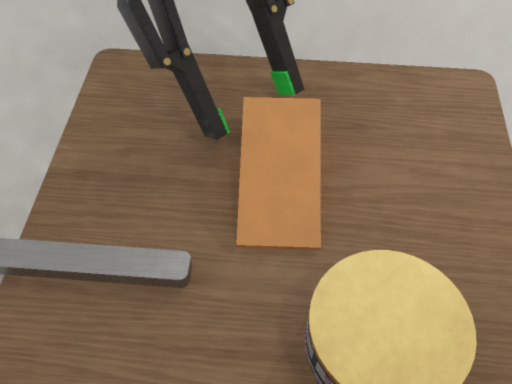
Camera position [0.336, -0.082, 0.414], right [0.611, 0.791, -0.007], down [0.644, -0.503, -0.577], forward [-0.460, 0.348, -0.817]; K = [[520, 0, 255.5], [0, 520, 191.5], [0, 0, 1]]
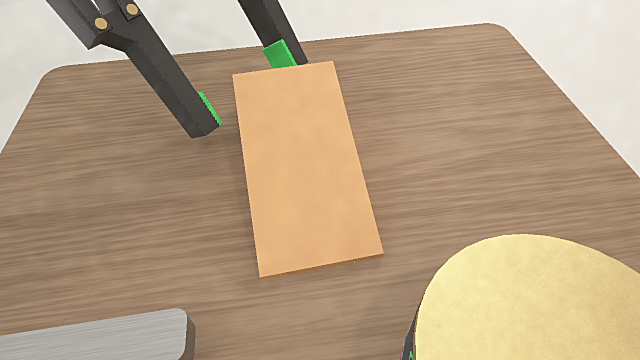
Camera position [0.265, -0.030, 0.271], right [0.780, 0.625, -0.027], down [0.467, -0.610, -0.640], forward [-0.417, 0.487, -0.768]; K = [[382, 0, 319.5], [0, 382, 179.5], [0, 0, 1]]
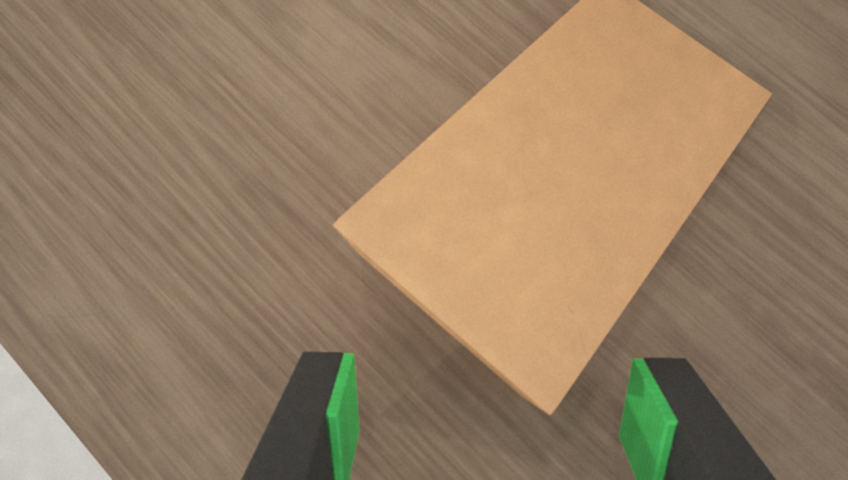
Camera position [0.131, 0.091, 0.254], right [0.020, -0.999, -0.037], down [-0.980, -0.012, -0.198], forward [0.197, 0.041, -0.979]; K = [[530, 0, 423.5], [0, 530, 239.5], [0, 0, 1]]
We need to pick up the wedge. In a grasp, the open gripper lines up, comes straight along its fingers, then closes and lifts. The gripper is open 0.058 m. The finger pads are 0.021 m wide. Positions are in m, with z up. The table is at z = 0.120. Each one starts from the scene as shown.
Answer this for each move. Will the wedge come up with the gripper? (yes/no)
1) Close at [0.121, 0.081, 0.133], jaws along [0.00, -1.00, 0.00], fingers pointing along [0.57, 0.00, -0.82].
no
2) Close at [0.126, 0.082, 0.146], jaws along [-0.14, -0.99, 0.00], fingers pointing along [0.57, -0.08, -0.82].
no
